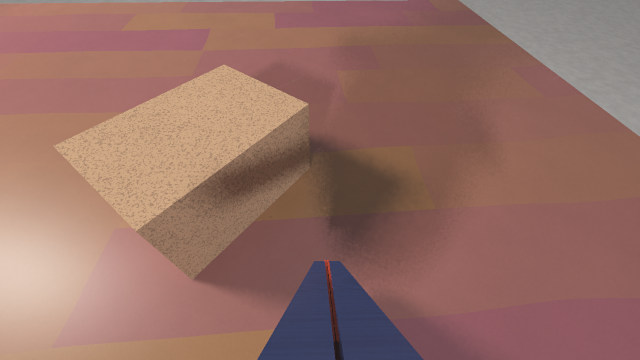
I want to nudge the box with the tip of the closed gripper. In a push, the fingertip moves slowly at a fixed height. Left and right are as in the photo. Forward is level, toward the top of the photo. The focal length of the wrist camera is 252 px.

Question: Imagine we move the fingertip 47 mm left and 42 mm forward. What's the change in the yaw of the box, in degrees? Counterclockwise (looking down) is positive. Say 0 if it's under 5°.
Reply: 0

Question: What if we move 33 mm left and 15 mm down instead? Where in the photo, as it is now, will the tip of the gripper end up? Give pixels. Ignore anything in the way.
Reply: [251, 280]

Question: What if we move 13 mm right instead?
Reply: [359, 268]
